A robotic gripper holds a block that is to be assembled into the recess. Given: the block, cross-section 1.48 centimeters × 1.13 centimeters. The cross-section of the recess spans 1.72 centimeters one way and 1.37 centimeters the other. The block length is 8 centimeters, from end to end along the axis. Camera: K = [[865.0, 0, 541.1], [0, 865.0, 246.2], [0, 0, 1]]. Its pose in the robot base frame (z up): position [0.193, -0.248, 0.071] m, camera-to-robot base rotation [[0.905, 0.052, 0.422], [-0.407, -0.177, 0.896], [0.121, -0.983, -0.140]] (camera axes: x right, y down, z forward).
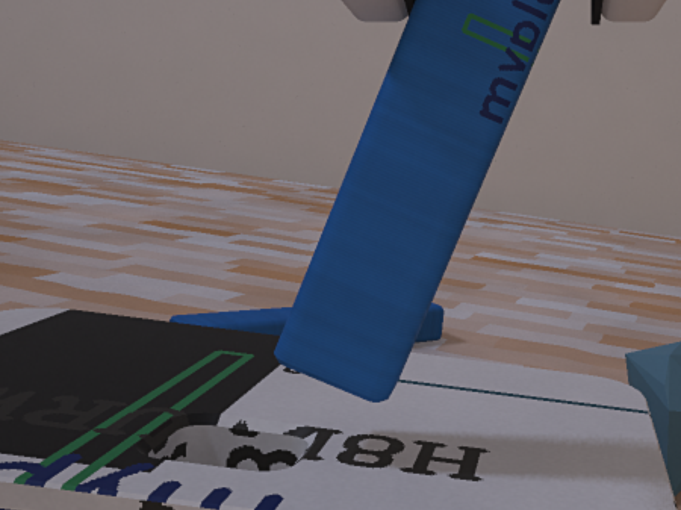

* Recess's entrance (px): [232, 439]
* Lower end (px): [336, 371]
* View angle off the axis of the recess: 68°
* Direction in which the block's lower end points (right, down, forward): [-0.40, 0.91, 0.14]
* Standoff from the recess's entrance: 10.2 mm
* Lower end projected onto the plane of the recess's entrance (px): [329, 449]
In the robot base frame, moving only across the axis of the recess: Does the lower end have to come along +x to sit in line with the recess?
No
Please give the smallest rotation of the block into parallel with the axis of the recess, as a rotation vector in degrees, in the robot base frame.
[-7, -15, 0]
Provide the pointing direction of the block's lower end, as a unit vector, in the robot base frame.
[-0.26, 0.12, -0.96]
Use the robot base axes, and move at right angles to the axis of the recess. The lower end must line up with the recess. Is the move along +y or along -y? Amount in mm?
+y, 4.4 mm
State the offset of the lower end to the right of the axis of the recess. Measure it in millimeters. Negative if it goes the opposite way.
11.8
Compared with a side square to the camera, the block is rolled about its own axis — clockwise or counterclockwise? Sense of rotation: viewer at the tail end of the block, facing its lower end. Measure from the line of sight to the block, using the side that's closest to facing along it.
Clockwise
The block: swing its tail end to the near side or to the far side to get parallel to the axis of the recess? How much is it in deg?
Far side, 5°
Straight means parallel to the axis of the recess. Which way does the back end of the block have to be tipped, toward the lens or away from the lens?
Away from the lens
